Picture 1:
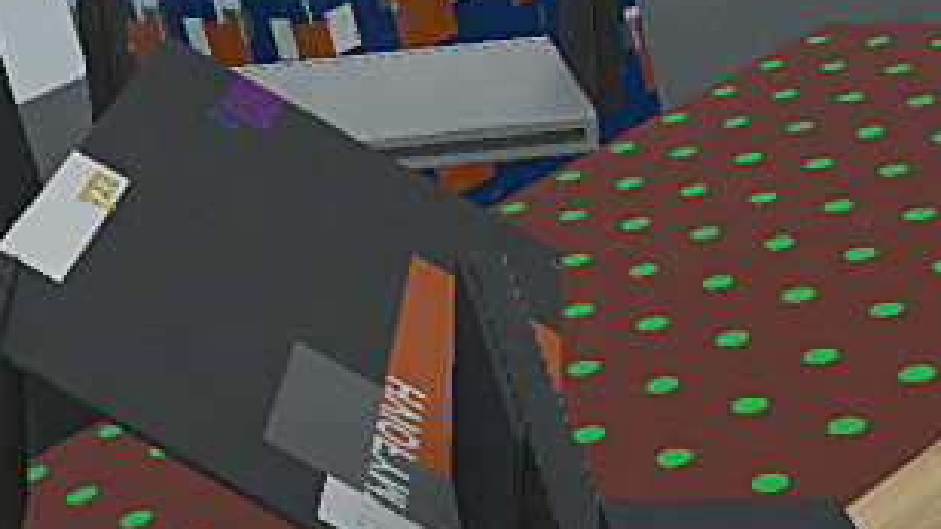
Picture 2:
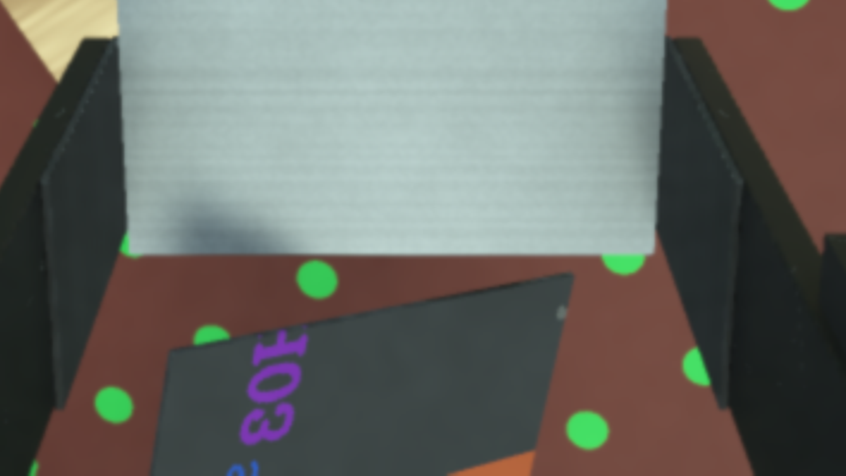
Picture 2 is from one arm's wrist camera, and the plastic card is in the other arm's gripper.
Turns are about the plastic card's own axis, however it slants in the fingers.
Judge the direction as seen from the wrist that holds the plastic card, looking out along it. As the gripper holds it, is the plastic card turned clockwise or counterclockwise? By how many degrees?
28° clockwise

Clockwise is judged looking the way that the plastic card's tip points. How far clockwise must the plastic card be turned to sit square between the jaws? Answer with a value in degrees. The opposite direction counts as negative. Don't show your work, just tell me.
-28

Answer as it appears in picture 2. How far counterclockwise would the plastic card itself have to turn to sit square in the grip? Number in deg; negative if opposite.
-28

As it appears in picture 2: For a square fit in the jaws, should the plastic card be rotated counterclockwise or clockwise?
clockwise
